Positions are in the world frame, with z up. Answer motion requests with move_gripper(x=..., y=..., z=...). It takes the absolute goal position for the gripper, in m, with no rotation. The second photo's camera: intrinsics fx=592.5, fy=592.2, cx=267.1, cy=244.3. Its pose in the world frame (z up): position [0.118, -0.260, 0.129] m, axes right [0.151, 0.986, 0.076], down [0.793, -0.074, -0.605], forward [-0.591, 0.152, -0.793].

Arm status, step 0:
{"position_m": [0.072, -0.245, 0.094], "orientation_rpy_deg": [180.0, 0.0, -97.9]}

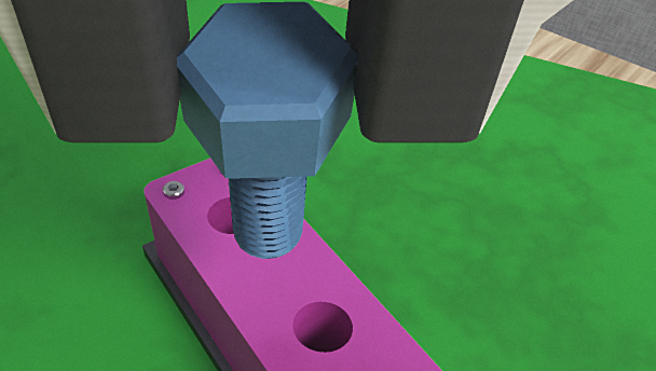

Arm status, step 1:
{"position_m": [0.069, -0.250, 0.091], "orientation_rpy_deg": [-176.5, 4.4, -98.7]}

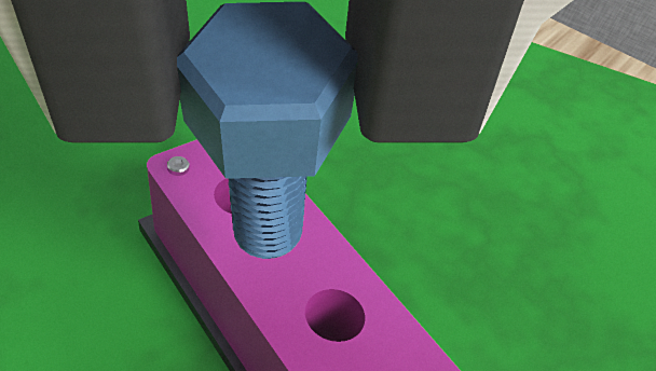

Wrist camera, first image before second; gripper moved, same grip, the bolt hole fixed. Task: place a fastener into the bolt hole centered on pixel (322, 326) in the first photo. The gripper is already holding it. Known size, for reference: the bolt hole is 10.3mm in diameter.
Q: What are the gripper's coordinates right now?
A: [0.069, -0.250, 0.091]
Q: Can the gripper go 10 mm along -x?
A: move_gripper(x=0.059, y=-0.250, z=0.091)
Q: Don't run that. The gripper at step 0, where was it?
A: [0.072, -0.245, 0.094]
